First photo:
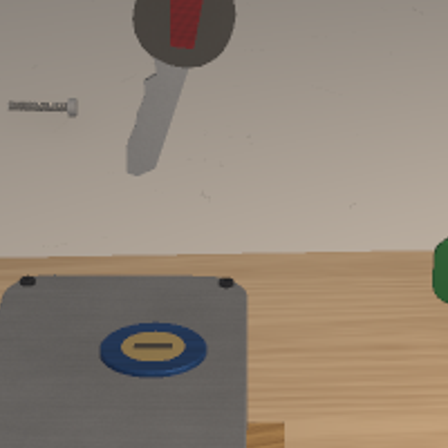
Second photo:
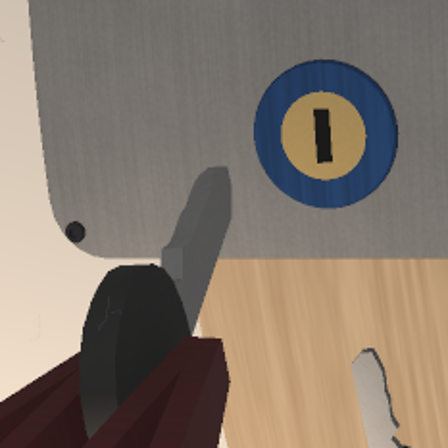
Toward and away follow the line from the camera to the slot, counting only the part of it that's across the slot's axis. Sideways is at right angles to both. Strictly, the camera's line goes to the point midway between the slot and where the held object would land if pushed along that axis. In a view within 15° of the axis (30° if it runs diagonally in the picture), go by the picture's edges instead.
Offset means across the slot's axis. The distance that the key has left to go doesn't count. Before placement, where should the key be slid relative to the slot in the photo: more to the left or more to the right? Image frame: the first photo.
It should be slid more to the right.

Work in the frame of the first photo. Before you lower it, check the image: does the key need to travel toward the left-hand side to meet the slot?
No

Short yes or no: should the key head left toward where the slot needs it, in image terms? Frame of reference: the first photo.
No

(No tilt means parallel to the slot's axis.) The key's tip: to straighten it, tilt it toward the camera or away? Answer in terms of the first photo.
Away, by 5.7°.

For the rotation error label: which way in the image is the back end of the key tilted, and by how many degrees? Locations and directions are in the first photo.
Right, 19.1°
